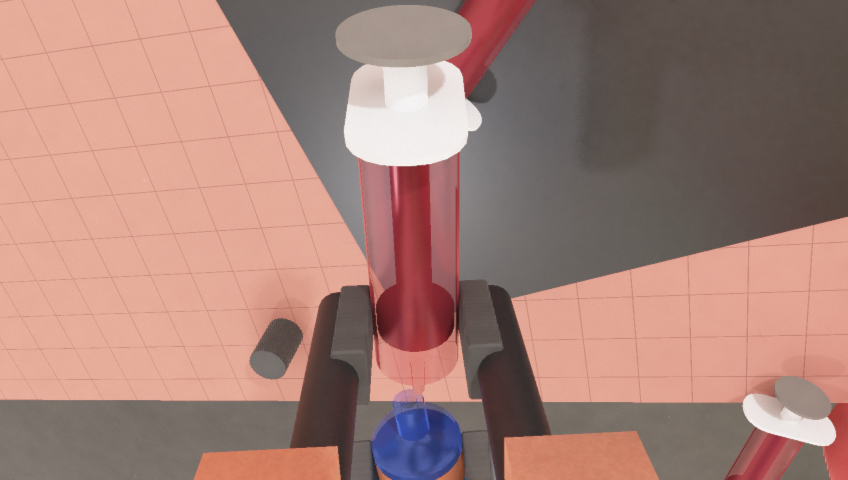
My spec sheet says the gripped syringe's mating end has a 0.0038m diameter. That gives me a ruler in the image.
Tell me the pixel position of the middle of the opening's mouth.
(408, 401)
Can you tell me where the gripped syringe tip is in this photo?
(418, 389)
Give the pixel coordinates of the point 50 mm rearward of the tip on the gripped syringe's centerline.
(412, 242)
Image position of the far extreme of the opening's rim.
(406, 395)
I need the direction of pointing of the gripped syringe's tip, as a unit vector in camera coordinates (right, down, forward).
[0.02, 0.79, 0.61]
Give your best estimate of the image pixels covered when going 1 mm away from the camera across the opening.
2.9
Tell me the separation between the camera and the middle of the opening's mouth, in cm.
21.5 cm
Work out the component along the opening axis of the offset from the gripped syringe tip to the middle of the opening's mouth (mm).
4.3 mm
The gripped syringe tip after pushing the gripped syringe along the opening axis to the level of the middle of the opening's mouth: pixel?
(420, 399)
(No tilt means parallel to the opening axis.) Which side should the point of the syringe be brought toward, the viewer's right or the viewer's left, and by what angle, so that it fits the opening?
The viewer's right, 5.8°
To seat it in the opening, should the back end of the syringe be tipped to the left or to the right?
left
